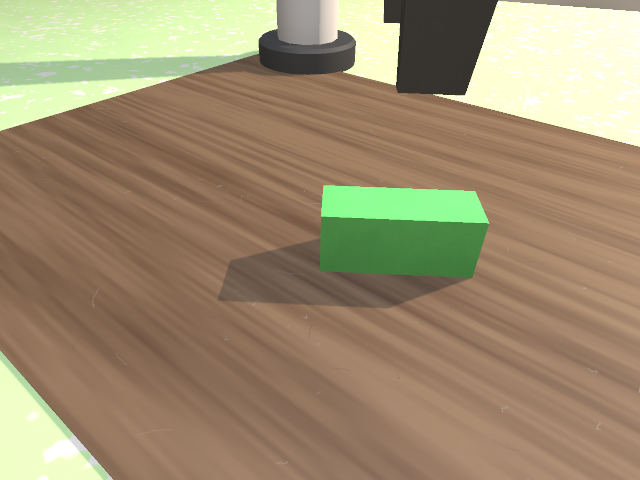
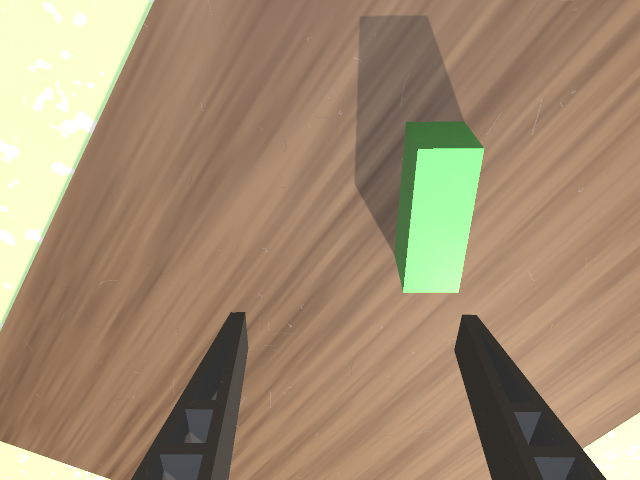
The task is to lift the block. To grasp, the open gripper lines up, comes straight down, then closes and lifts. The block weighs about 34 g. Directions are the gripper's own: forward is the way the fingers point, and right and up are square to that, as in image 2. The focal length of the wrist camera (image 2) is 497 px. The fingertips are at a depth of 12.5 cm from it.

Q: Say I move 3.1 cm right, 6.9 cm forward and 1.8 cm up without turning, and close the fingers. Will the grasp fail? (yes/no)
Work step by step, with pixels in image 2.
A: Open fingertips: (357, 156) and (508, 158)
Their height above the table: 2.4 cm
Way in: clear.
The fingers overlap it by 0.3 cm from their tips.
Width at the pads: 2.3 cm
Once gripped, the pads press on it head-on.
Weight: about 34 g
Center of mass: (432, 209), 2.7 cm horizontally from the middle of where it's gripped
The pads can hold that.
Answer: no

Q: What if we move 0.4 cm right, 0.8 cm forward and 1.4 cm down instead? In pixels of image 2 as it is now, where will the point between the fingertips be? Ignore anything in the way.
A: (362, 349)

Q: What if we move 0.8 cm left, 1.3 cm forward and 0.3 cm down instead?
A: (320, 305)

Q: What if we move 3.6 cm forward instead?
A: (345, 252)

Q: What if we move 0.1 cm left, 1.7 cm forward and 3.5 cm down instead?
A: (340, 377)
